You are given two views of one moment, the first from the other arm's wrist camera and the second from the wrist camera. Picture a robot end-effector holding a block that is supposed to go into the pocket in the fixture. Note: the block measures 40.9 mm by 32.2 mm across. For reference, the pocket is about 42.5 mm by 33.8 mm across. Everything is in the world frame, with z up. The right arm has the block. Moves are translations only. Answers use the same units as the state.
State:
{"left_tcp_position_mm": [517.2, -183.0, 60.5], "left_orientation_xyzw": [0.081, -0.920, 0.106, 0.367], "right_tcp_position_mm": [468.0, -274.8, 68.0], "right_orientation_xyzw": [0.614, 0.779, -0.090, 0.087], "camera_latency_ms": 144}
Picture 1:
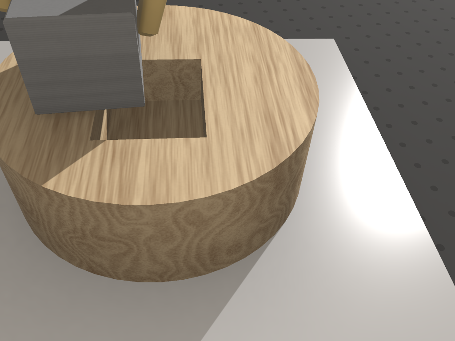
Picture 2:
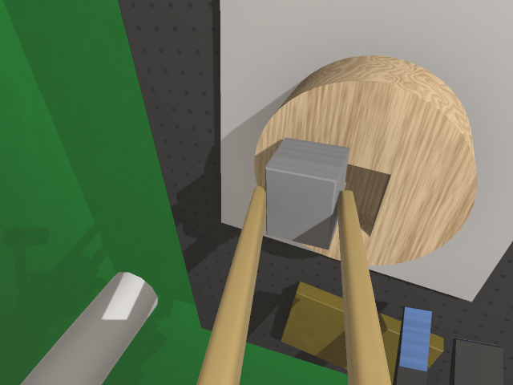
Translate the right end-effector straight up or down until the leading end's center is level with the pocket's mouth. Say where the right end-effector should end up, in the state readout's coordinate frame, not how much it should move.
[468.0, -274.8, 66.3]
